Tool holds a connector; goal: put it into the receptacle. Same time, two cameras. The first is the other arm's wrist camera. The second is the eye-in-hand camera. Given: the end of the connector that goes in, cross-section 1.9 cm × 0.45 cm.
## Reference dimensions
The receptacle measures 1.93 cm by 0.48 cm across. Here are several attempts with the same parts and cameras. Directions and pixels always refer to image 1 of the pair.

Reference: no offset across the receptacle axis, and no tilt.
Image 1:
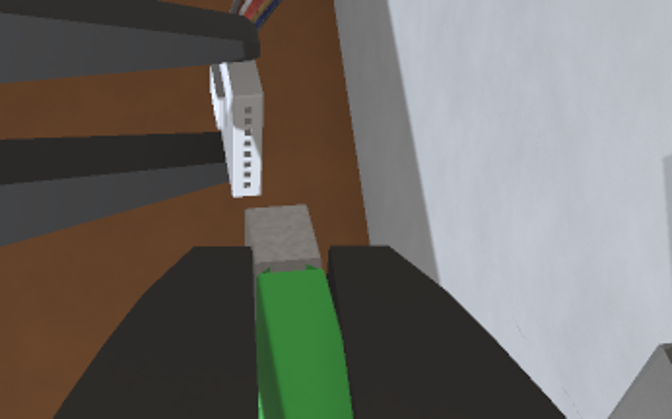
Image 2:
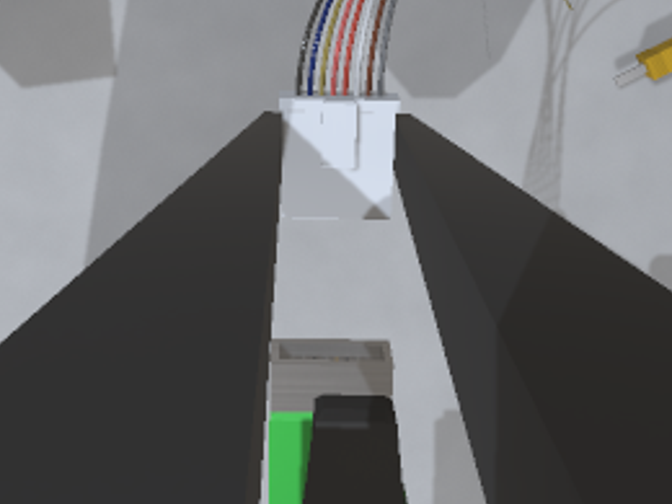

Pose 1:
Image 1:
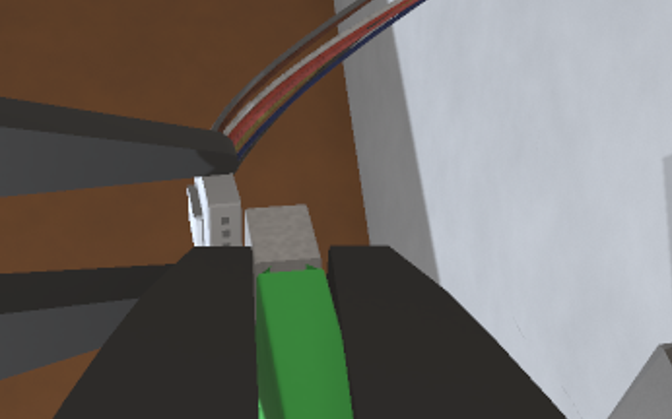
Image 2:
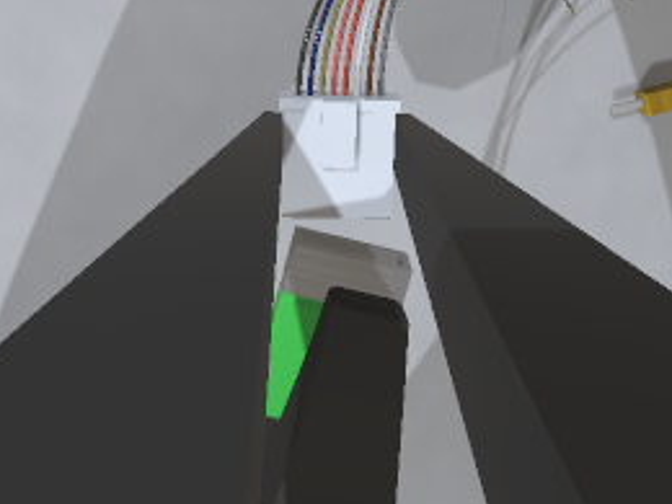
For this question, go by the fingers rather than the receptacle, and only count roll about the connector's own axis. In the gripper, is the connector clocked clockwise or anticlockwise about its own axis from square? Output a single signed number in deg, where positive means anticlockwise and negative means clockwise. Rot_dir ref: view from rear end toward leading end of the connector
0.0
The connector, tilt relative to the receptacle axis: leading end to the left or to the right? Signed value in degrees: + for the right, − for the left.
+2.7
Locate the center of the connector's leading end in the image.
[227, 265]
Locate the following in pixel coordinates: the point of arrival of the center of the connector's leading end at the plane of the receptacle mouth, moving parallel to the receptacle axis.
[233, 307]

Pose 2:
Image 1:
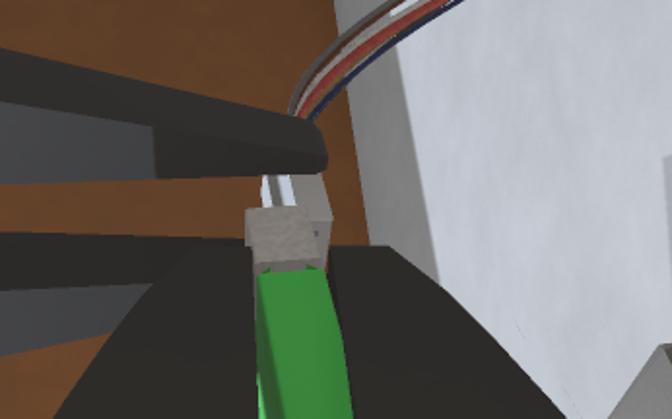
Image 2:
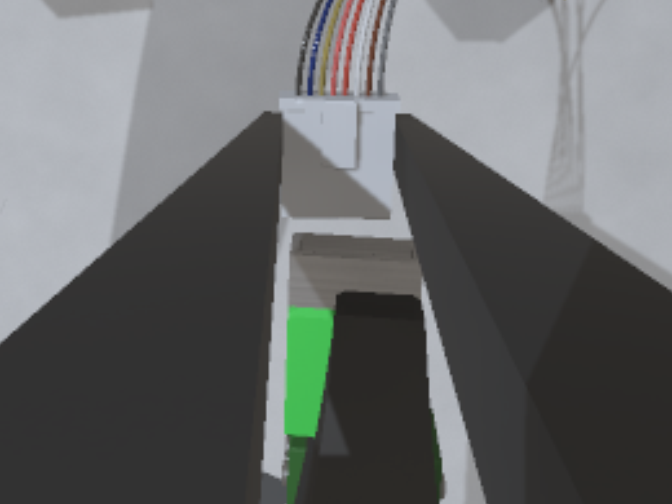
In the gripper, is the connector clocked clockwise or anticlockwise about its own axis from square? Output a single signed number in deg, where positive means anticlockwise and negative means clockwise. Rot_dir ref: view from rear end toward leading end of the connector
0.0
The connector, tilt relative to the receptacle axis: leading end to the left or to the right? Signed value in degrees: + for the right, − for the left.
-1.0
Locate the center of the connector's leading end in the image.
[308, 273]
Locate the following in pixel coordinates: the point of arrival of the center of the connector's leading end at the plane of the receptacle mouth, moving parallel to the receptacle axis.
[312, 290]
